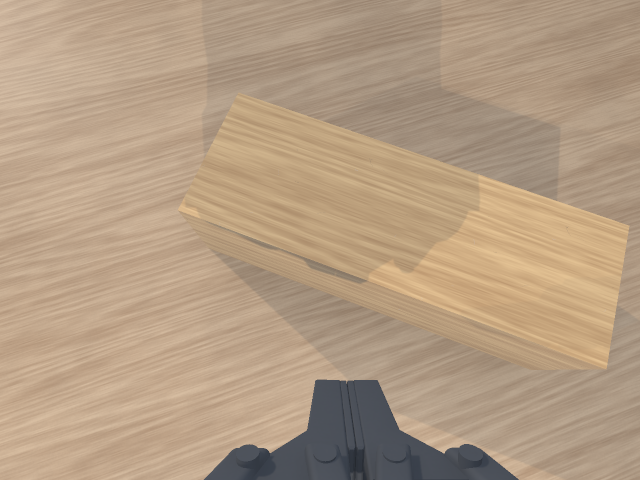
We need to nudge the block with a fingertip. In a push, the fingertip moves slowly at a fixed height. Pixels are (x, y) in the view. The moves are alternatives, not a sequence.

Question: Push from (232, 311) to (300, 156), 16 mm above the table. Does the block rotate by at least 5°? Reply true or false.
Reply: true

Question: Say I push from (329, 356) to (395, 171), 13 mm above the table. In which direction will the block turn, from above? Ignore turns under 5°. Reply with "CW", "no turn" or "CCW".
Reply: CW

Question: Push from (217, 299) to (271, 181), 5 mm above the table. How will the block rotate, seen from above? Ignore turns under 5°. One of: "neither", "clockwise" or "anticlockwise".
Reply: clockwise
